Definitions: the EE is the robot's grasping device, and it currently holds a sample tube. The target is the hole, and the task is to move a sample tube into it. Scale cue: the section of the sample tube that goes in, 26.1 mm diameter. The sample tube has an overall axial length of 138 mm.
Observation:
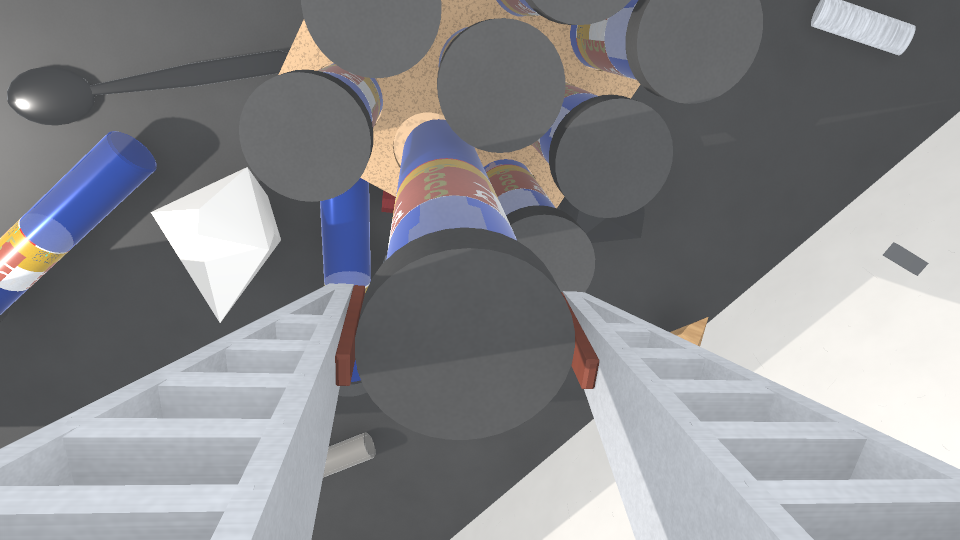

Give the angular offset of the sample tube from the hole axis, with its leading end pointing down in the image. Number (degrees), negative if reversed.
1

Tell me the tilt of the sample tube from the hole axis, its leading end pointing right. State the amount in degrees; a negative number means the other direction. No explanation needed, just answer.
0
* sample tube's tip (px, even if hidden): (438, 155)
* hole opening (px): (428, 148)
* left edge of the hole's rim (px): (393, 149)
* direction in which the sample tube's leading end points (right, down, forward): [-0.10, -0.39, 0.92]

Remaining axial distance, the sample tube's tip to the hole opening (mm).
Unclear when looking along the axis: roughly 8 to 31 mm. A look from the side would settle it.
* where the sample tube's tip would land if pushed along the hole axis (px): (438, 148)
